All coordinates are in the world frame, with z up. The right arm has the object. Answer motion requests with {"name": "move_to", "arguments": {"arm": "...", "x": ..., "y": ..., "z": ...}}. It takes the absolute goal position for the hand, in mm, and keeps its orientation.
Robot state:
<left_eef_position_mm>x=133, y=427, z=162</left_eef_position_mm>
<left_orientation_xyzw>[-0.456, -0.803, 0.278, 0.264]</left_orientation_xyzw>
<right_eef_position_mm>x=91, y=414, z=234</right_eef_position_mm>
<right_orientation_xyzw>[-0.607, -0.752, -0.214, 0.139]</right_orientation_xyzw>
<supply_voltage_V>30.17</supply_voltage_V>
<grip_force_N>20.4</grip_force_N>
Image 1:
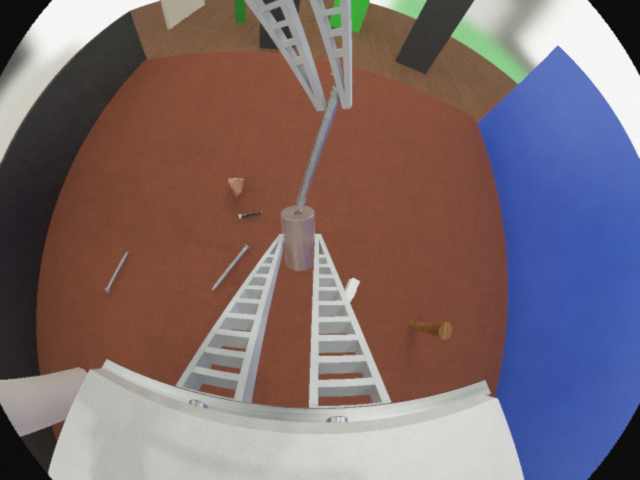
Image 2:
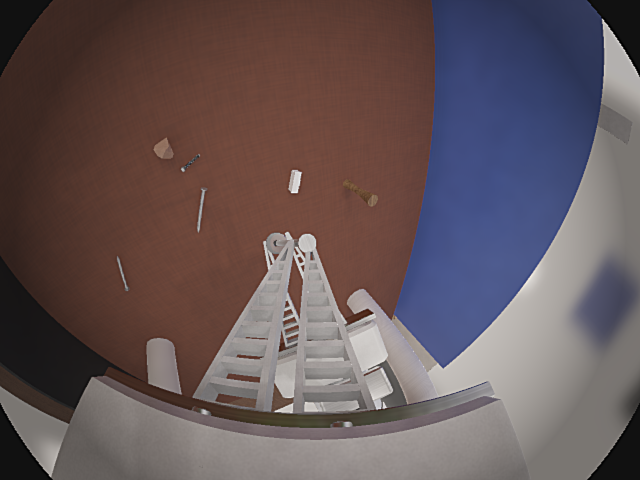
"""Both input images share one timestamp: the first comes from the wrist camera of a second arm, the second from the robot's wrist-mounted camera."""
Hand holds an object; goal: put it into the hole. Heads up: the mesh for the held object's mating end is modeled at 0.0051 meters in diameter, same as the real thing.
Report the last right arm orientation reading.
[-0.607, -0.752, -0.214, 0.139]
